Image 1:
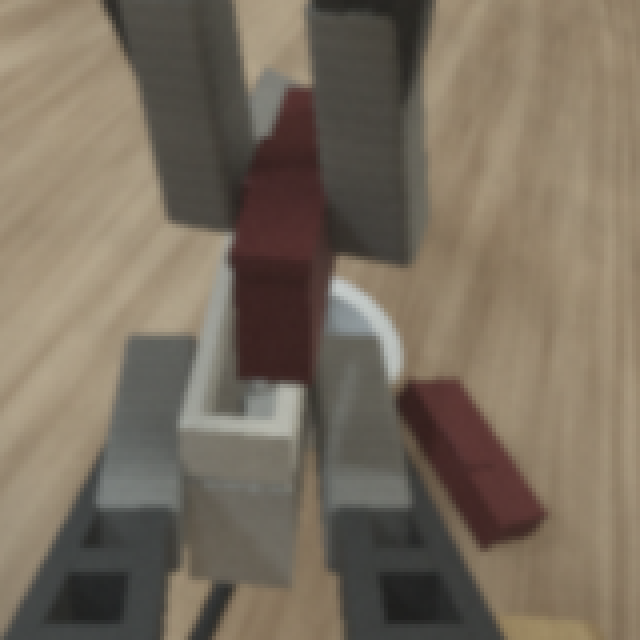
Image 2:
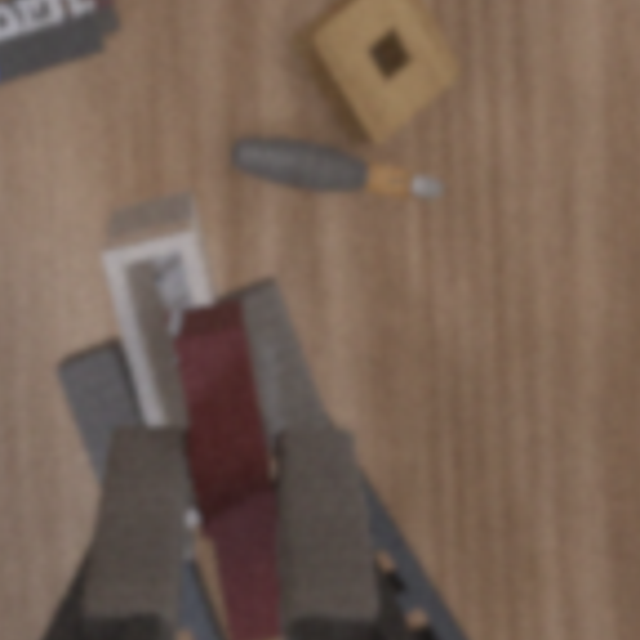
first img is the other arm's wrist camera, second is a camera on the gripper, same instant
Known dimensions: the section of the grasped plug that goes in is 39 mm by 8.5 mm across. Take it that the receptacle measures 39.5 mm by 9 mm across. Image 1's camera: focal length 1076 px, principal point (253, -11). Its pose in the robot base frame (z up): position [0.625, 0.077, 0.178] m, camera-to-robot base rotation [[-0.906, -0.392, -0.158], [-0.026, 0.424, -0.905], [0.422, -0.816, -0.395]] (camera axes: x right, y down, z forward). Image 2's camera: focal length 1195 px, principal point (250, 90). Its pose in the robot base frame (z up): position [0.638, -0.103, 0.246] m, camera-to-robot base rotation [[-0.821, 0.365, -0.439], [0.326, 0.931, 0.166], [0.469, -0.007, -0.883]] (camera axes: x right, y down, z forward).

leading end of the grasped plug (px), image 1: (299, 279)
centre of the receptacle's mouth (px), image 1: (257, 305)
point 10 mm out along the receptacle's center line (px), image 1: (256, 246)
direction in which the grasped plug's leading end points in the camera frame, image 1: [0.03, 0.93, 0.36]
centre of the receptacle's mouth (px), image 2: (182, 383)
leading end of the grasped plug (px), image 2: (236, 437)
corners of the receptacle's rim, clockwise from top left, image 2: (120, 264), (180, 249), (243, 498), (184, 513)
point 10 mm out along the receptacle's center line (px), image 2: (182, 411)
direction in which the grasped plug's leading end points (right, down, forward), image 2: [-0.02, -0.09, 1.00]
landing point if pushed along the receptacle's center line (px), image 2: (233, 409)
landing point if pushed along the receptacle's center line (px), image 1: (300, 338)
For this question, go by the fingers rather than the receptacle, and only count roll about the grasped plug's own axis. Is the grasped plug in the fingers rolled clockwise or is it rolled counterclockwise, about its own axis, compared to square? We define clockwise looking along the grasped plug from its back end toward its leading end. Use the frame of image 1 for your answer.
counterclockwise
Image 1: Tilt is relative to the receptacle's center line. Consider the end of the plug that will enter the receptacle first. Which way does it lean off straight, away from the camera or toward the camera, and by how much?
Toward the camera, 4°
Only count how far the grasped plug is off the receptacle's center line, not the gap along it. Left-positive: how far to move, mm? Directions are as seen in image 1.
5.6 mm
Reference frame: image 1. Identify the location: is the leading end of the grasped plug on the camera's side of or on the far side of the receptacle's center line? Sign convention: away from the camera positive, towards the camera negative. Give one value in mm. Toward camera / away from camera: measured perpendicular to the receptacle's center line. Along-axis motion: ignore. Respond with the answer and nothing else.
-6.4
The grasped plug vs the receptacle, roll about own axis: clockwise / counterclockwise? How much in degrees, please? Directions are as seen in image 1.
clockwise, 3 degrees
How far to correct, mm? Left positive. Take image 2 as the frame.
7.3 mm
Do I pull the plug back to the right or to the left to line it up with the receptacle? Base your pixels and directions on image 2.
left
